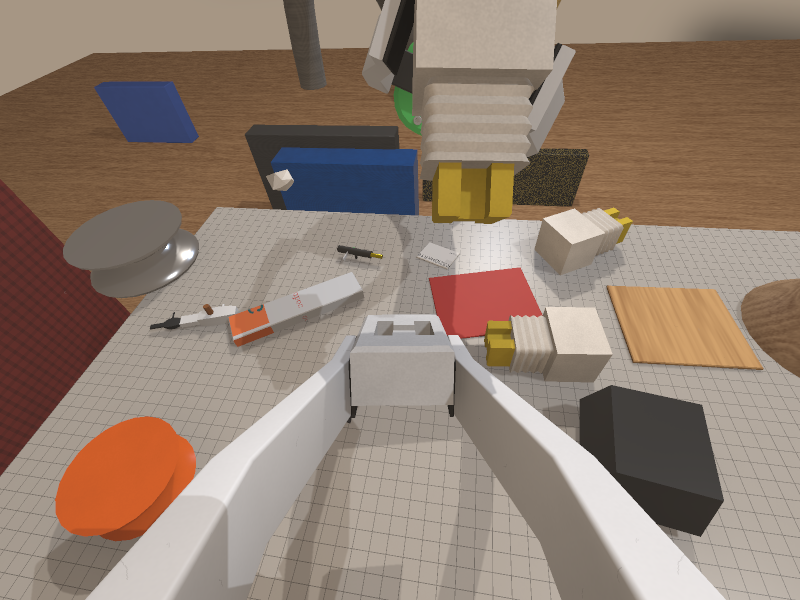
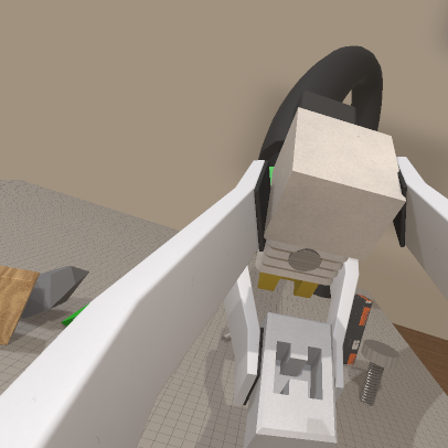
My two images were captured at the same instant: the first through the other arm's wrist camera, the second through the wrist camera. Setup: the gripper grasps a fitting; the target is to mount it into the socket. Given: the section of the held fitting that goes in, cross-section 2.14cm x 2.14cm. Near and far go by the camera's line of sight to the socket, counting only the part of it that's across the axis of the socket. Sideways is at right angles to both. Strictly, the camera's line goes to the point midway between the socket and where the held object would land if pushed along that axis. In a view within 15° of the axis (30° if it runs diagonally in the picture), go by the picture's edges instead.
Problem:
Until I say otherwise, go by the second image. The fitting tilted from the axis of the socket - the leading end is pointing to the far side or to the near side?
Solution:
Far side
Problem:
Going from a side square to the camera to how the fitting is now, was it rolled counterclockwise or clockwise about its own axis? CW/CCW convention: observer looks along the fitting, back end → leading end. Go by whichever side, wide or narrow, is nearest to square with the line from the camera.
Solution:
Counterclockwise
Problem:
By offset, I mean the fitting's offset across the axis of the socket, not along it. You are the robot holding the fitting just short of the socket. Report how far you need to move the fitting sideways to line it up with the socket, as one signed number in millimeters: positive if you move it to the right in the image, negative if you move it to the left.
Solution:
+25.8 mm
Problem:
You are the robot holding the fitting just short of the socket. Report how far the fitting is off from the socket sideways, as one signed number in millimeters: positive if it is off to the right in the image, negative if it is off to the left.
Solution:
-25.8 mm
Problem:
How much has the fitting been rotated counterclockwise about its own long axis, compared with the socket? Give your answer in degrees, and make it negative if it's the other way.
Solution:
0.0
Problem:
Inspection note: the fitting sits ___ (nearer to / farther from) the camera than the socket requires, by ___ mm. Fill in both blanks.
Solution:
Farther from, 6.3 mm
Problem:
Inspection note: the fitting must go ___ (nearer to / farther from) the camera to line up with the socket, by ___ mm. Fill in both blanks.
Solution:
Nearer to, 6.3 mm
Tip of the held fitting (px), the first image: [468, 220]
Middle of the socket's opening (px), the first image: [403, 327]
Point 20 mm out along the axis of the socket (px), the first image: [403, 275]
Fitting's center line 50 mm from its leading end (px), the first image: [474, 50]
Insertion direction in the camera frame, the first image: [0.01, 0.98, 0.20]
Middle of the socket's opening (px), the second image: [298, 369]
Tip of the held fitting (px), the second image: [285, 270]
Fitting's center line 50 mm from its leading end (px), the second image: [328, 188]
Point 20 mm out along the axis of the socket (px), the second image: [315, 344]
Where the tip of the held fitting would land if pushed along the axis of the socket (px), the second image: [257, 324]
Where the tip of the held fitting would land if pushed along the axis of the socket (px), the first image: [464, 339]
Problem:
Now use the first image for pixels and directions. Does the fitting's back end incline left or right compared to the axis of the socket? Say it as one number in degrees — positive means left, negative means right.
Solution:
-0.8
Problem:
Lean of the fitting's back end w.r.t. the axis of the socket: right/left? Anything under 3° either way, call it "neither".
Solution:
neither
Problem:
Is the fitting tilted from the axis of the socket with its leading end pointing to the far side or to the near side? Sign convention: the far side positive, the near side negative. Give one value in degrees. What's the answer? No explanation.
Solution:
-4.1
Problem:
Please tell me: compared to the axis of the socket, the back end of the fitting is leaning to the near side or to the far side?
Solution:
Far side
